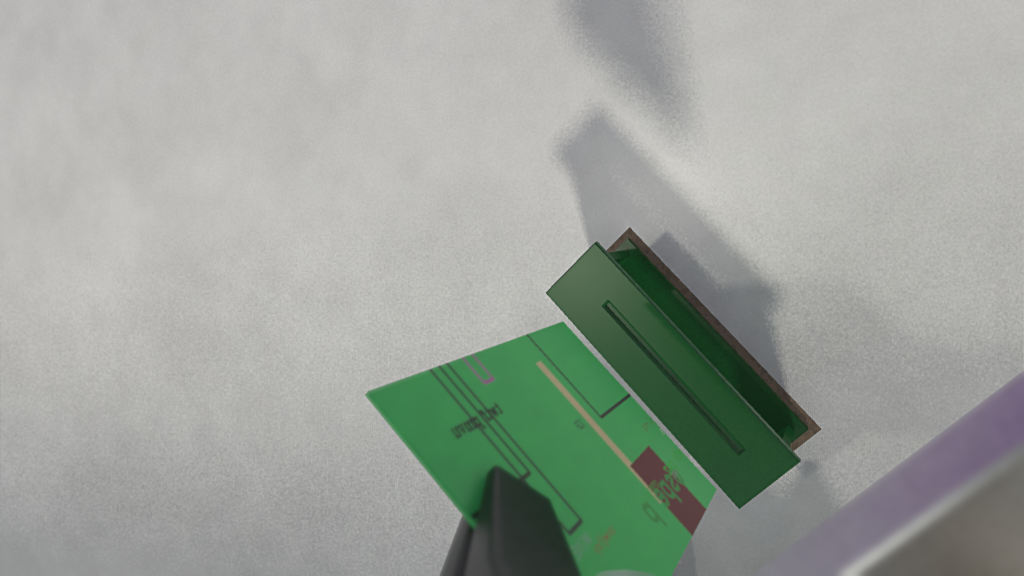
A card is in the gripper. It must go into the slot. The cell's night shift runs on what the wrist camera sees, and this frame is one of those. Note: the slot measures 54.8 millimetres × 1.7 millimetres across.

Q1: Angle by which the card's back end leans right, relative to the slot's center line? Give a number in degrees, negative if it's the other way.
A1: 0.0

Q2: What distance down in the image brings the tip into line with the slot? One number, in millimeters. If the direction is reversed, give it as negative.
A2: -0.6
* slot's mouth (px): [671, 375]
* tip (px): [636, 403]
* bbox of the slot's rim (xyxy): [605, 303, 741, 451]
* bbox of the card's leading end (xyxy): [564, 325, 712, 486]
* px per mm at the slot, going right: 3.6
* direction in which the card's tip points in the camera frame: [0.40, -0.09, 0.91]
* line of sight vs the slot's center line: 16.7°
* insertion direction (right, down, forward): [0.40, -0.09, 0.91]
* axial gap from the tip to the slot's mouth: 33.7 mm
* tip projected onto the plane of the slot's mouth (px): [667, 377]
